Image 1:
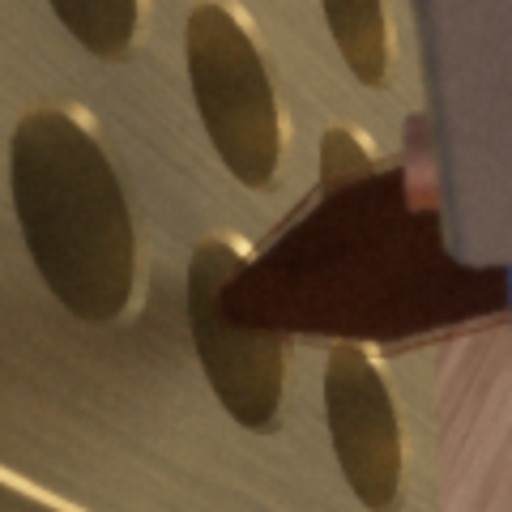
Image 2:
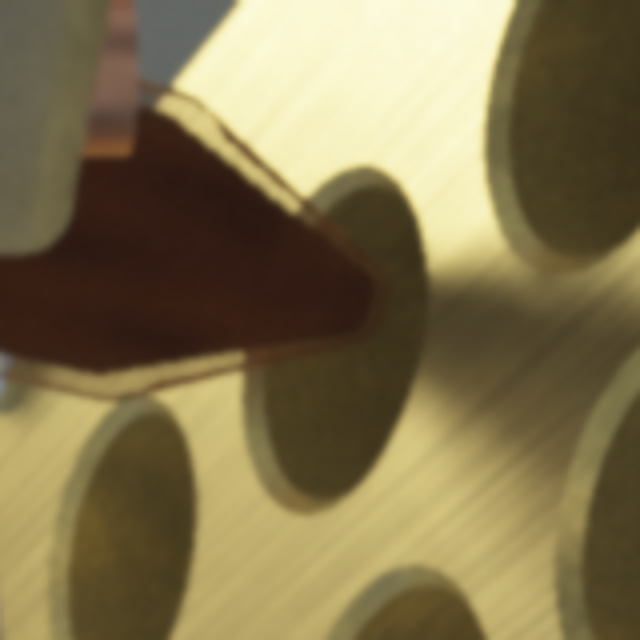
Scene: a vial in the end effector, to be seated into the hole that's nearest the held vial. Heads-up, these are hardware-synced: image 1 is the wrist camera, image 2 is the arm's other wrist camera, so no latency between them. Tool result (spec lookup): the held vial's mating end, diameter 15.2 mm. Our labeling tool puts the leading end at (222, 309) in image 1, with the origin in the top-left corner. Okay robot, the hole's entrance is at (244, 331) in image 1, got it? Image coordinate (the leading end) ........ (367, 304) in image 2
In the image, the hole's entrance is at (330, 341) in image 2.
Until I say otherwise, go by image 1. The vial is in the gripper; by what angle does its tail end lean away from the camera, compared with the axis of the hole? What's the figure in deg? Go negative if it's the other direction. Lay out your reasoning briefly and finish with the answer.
Leading end at (222, 309)
20 mm back along its center line: (426, 246)
If it were straight, that would be at (437, 254)
The difference has a component of 7.6 px toward the camera
At about 4.69 px/mm, that's 7.6 / 4.69 = 1.6 mm
Its tail end leans asin(1.6 / 20) = 5° that way, so its leading end points away from the camera
Answer: -5
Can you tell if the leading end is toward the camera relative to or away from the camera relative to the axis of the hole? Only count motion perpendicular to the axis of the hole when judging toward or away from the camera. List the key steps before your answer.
Image 1: leading end at (222, 309), hole at (244, 331)
Image 2: leading end at (367, 304), hole at (330, 341)
Let g be the gap along the axis, d the offset away from image 1's camera, and s the offset downward in image 1
s ≈ -2.2 mm
In image 1 it looks -1.2 mm out along the axis: 0.89 g + 0.46 d = -1.2
In image 2 it looks -2.1 mm across the axis (down is positive): 0.91 d - 0.41 s = -2.1
Solving: g = 0.4 mm, d = -3.3 mm
Answer: Toward
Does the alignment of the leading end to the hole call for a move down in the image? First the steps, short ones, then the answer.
Leading end at (222, 309), hole at (244, 331)
Gap along the axis ≈ 0.3 mm
Pushed straight in, it lands at (219, 309)
Its miss has a component of 27.2 px up in the image
Scale that way ≈ 12.09 px/mm
Offset = 27.2 / 12.09 = 2.2 mm
Answer: Yes
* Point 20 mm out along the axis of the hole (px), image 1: (455, 279)
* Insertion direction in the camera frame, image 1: [-0.92, 0.15, 0.36]
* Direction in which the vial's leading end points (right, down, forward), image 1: [-0.88, 0.17, 0.44]
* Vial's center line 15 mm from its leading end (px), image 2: (115, 241)
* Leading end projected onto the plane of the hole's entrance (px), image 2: (372, 305)
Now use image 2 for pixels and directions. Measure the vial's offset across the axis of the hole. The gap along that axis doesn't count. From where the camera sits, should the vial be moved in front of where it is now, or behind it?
behind
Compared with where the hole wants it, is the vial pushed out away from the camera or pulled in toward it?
Pulled in
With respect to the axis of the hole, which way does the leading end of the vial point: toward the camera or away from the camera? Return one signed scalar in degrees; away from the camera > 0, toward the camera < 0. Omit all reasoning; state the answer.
4
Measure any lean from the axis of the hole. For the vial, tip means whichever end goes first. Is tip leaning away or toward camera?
away
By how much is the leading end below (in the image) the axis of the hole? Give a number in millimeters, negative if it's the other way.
-2.1
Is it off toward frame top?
Yes
